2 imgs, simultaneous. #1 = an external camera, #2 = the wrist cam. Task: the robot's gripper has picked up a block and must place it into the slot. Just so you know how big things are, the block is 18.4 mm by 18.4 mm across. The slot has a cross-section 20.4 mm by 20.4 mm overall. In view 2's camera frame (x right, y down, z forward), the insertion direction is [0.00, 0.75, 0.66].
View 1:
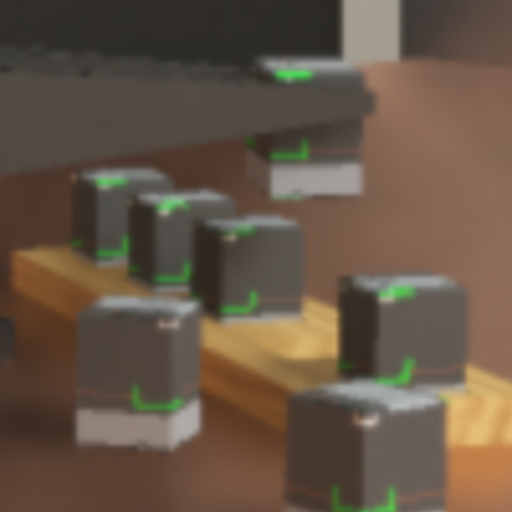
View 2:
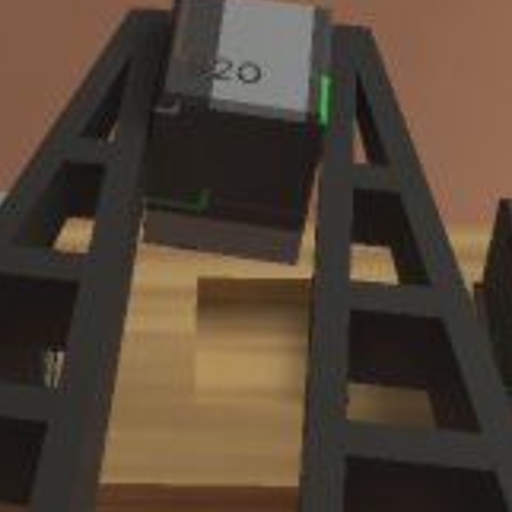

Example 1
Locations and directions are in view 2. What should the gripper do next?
Tilt the block's tail end 4.3° to the left, pivoting on its leading end. Turn it 6.0° anticlockwise, as seen from its tail end. Shift the block 7 mm to the right and 2 mm further from the camera. Then push it straight in.
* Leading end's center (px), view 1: (301, 190)
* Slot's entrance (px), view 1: (319, 346)
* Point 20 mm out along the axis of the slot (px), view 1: (321, 248)
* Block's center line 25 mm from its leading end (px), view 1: (307, 67)
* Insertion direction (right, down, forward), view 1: [0.00, 0.98, 0.19]
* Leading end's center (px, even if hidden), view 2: (225, 199)
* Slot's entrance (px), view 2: (270, 338)
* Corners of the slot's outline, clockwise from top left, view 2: (196, 277), (339, 279), (349, 405), (195, 403)
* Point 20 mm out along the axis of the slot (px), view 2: (276, 246)
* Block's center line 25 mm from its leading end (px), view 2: (247, 52)
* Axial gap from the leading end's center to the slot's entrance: 31 mm
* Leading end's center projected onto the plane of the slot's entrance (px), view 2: (220, 347)
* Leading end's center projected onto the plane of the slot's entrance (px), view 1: (298, 341)

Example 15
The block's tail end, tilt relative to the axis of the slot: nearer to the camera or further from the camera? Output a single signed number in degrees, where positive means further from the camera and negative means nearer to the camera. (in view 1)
-4.0

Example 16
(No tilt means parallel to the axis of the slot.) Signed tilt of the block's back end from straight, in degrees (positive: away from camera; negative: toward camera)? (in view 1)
-4.0°
